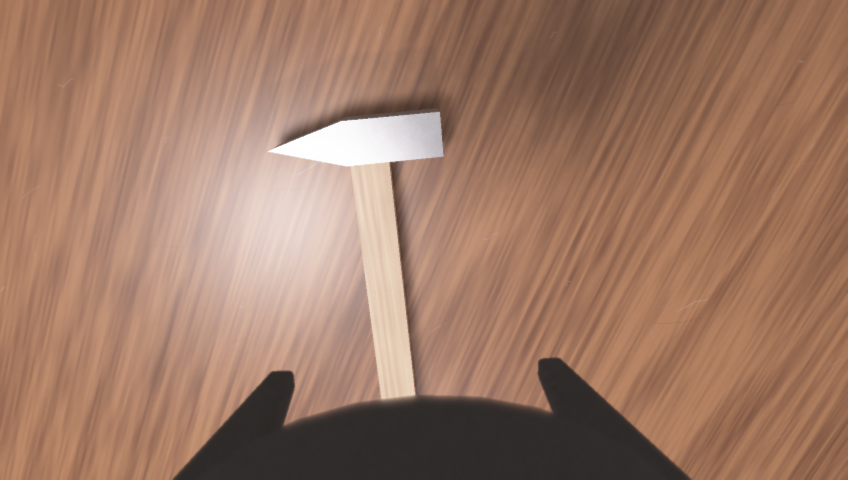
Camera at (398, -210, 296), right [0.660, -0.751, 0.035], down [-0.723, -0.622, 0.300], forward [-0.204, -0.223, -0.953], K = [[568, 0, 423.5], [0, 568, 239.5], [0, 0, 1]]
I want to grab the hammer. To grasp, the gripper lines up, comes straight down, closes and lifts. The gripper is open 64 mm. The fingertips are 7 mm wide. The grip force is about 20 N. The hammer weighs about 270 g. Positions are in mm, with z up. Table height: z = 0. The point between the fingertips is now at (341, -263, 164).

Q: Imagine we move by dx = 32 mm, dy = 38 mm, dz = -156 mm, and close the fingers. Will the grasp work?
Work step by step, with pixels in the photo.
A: Open fingertips: (329, 125) and (458, 120)
Their height above the table: 8 mm
Way in: a finger hits the hammer at (325, 133).
Answer: No
